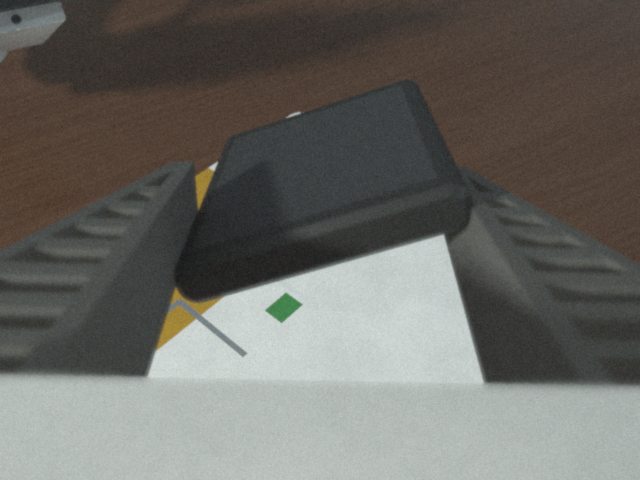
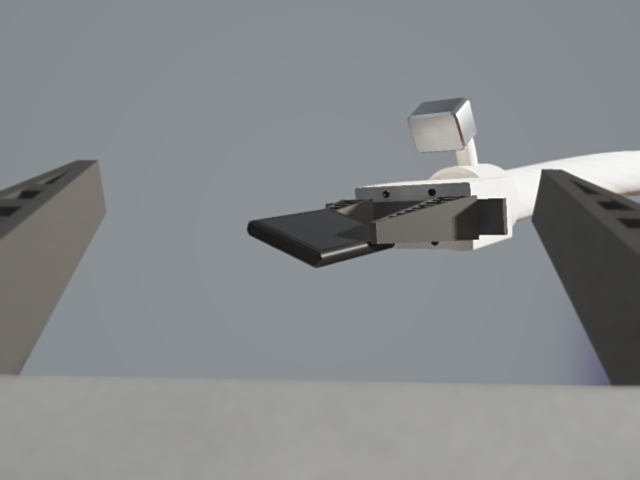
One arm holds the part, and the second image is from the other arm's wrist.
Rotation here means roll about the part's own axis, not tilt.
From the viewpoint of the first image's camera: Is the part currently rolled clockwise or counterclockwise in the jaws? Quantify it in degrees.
19.5 degrees counterclockwise
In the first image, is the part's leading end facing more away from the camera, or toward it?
Away
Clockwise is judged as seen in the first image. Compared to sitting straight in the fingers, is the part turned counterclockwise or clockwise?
Counterclockwise
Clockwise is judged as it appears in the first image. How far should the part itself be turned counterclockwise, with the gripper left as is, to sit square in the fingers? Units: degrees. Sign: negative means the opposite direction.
-19.5
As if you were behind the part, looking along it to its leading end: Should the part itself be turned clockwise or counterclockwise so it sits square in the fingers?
Clockwise
